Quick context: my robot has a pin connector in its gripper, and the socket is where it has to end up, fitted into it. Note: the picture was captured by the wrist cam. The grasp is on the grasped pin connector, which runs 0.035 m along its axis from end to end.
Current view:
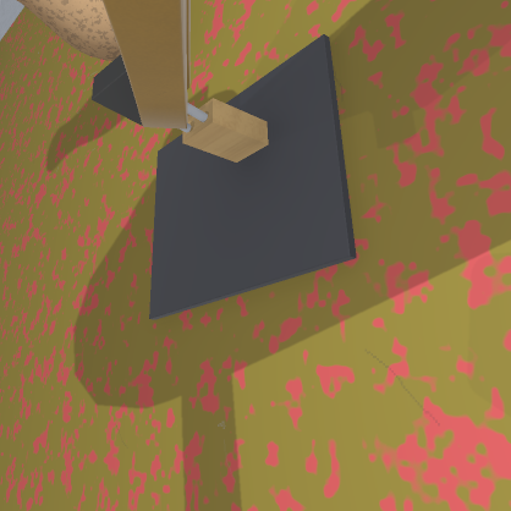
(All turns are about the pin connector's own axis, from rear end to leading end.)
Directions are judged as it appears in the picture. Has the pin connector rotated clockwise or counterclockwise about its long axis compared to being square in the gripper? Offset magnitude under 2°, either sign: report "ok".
Counterclockwise
